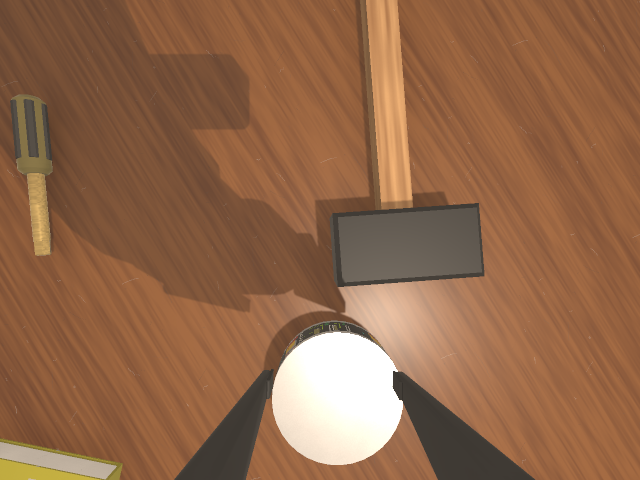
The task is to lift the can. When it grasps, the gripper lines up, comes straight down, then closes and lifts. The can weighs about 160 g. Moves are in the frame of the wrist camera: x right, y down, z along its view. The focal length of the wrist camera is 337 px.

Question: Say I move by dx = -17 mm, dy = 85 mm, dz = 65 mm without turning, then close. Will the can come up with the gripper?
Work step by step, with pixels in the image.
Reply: Open fingertips: (261, 462) and (346, 463)
Their height above the table: 21 mm
Way in: clear.
Between the pads: nothing. They close 3 mm to the side of it.
Answer: No.
